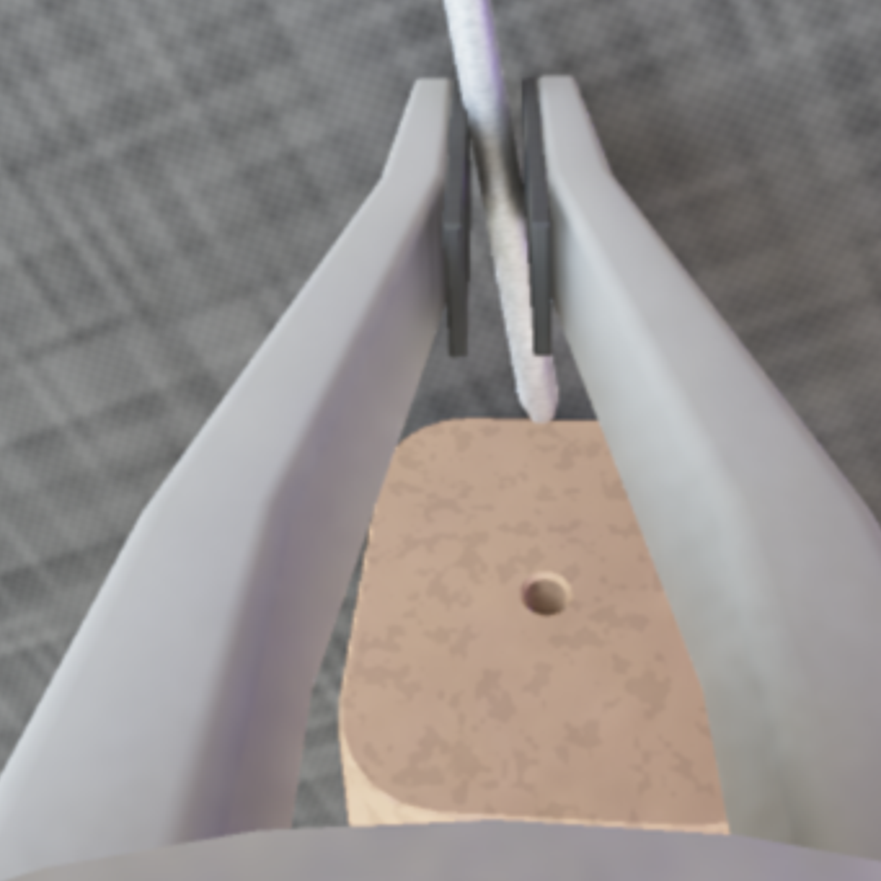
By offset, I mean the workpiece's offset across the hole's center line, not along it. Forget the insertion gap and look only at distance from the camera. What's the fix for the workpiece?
Move it toward the camera.
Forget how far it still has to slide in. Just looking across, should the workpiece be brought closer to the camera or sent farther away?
closer
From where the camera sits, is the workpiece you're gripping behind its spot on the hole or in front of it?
Behind
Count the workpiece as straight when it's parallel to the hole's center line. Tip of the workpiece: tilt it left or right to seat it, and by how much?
Left by 8°
